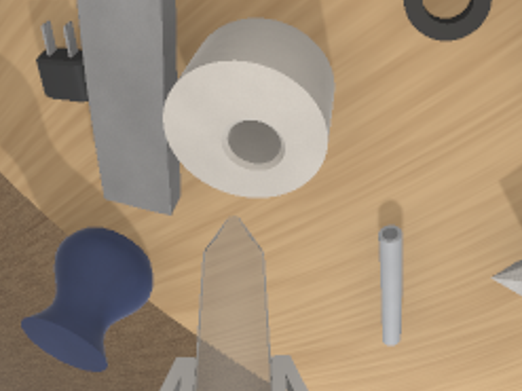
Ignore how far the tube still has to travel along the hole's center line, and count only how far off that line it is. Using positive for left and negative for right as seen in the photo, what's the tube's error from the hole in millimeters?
-2.2 mm
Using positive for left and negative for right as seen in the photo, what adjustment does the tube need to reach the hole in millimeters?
+2.2 mm
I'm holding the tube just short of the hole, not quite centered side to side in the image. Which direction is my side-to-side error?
Rightward.
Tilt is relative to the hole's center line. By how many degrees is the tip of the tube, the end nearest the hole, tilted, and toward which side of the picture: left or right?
12.3° to the left
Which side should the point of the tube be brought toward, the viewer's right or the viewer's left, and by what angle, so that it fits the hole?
The viewer's right, 12.3°
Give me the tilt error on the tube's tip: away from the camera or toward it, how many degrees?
Away from the camera, 7.0°
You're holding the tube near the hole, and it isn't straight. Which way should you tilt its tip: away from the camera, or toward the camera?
toward
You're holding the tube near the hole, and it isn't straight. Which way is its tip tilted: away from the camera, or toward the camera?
away
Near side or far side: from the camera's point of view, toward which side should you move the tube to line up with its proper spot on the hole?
Near side
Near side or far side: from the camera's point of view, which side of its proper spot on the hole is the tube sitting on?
Far side
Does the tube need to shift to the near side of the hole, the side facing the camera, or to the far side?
near
